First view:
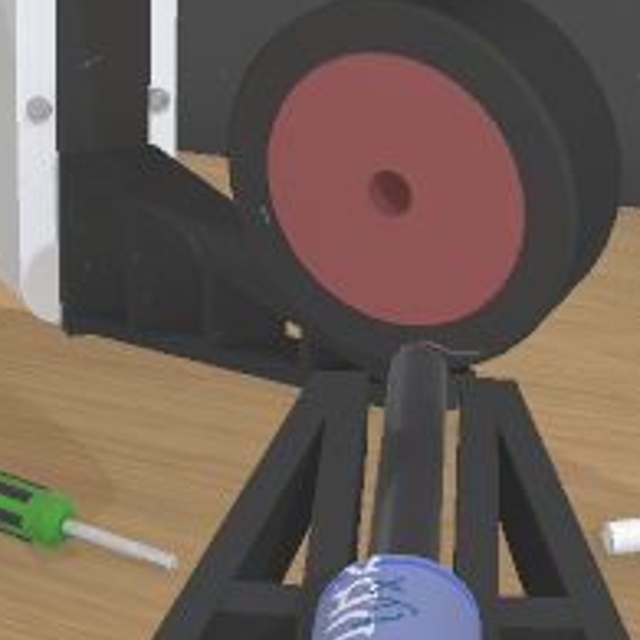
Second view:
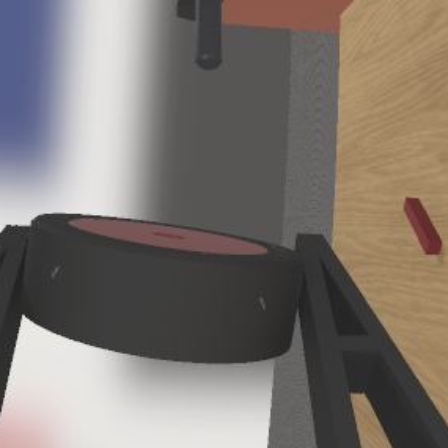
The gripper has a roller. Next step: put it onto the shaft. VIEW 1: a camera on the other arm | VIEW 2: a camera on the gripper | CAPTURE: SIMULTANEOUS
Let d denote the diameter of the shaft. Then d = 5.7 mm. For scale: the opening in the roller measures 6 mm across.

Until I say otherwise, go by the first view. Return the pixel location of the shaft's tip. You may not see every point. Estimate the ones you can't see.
[418, 369]
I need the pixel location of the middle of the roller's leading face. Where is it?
[389, 193]
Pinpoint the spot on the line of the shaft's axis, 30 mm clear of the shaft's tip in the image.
[426, 273]
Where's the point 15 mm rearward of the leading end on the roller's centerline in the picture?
[444, 154]
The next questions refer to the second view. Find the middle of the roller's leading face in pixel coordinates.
[168, 235]
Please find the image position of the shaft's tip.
[208, 64]
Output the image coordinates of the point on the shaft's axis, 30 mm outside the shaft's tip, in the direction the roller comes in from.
[207, 202]
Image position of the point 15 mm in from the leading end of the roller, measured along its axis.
[156, 318]
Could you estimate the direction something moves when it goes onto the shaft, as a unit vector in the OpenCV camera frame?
[0.02, -0.88, 0.48]
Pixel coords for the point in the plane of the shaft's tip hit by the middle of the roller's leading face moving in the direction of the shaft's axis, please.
[174, 50]
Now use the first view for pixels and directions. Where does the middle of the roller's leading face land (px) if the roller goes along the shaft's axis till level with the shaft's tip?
[370, 300]
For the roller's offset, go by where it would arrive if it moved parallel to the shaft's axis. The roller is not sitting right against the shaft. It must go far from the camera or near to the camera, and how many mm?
Far from the camera, by 6.6 mm.
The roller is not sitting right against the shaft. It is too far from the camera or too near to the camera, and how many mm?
Too near to the camera, by 6.6 mm.
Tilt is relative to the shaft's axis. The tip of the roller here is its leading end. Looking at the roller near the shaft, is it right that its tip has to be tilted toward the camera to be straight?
Yes
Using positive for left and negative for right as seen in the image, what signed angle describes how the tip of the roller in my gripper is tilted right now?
24.0°
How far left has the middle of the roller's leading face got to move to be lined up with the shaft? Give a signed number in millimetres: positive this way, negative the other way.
-5.6
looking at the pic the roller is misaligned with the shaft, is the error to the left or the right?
to the left
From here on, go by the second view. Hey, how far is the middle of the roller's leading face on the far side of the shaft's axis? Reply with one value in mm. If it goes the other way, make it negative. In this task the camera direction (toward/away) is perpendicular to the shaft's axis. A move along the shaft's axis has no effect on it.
-5.1
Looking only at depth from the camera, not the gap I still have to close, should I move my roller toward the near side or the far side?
Toward the far side.
